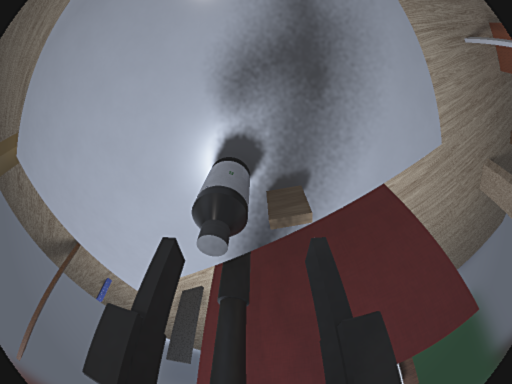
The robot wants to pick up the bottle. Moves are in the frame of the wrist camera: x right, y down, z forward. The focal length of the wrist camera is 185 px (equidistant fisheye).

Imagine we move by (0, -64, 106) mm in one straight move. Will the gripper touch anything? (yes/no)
yes

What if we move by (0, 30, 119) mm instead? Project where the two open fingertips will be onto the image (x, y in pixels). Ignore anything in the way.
(217, 243) and (281, 243)

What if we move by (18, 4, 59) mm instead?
(222, 235) and (308, 234)
